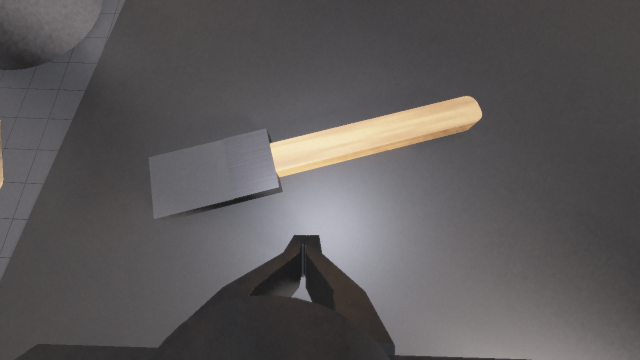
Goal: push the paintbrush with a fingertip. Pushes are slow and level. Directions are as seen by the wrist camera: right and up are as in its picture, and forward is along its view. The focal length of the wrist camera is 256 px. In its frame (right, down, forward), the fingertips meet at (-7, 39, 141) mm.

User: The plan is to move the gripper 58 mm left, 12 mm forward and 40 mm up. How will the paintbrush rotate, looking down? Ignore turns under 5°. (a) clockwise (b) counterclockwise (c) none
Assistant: a

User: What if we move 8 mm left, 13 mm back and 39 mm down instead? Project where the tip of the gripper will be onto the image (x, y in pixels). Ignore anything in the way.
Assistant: (289, 334)

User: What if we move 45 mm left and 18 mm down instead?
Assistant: (225, 282)
